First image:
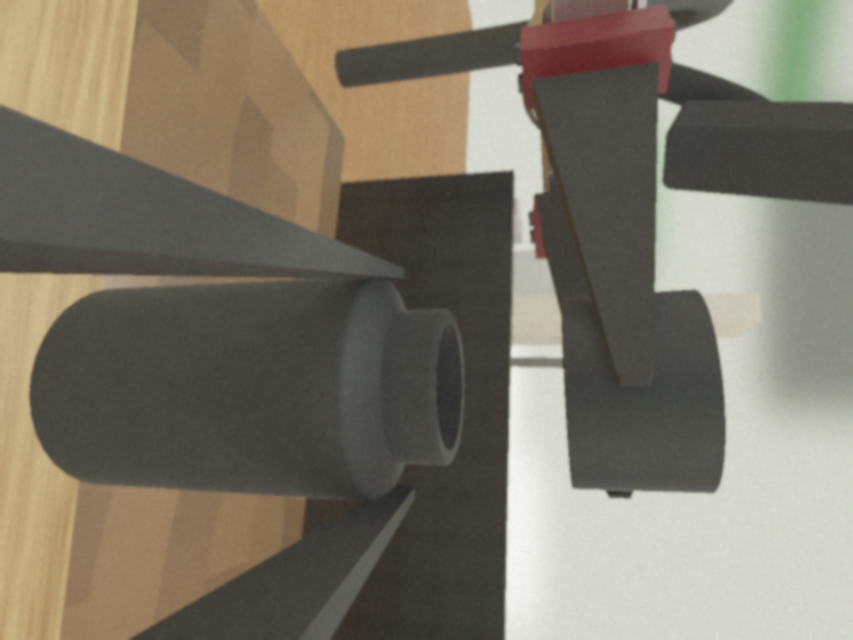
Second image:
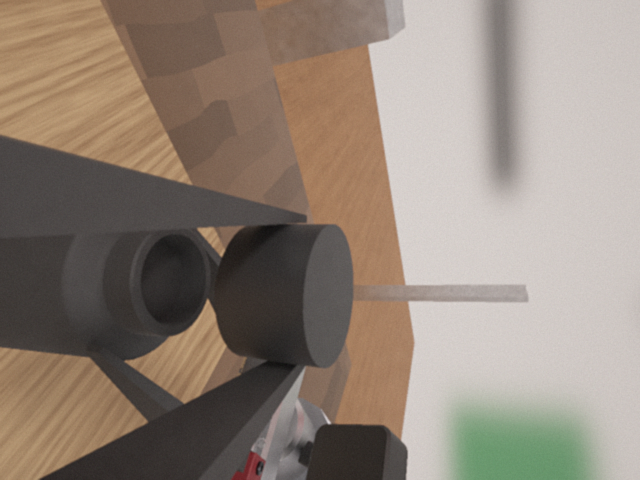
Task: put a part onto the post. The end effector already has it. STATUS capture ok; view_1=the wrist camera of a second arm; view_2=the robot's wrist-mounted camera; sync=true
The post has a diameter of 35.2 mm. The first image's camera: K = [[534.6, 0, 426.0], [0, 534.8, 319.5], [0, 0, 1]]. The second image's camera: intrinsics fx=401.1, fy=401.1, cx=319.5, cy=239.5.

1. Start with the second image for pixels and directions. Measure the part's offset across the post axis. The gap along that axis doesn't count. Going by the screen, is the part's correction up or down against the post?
The correction is up on the screen.
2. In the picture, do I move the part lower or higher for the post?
Move it higher in the picture.
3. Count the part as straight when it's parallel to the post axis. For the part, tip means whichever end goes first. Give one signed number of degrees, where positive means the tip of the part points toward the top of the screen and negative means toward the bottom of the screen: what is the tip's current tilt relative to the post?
2
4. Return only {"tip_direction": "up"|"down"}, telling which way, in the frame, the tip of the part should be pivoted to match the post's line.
{"tip_direction": "down"}
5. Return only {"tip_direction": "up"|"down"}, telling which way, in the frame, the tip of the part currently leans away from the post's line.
{"tip_direction": "up"}
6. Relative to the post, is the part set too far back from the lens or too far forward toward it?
Too far back from the lens, 4 mm.
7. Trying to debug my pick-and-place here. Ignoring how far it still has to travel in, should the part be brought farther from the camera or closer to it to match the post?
Closer
